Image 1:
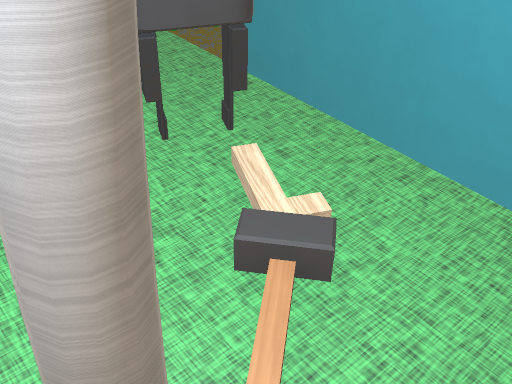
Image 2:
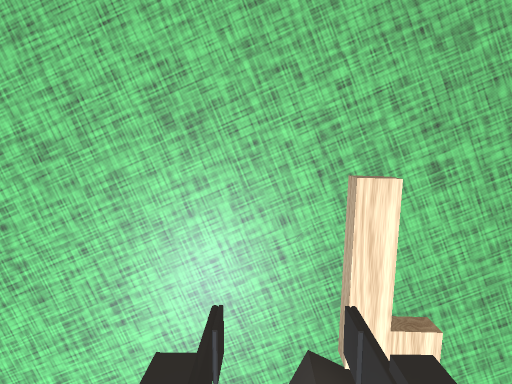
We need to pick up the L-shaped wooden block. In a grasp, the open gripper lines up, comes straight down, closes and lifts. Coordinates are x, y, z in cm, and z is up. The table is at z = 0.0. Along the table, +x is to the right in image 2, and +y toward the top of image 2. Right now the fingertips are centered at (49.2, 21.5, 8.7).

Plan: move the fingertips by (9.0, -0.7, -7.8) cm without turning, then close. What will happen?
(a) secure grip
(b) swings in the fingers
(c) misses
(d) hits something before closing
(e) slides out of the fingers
d

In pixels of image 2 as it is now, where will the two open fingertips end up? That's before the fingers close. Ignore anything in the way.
(365, 277) and (443, 277)

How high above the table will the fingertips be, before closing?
0.9 cm

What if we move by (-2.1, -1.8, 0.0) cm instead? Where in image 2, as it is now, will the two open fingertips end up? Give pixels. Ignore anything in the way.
(179, 362) and (297, 364)

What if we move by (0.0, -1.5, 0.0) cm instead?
(224, 359) and (342, 360)

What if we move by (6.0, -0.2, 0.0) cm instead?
(353, 333) and (475, 334)
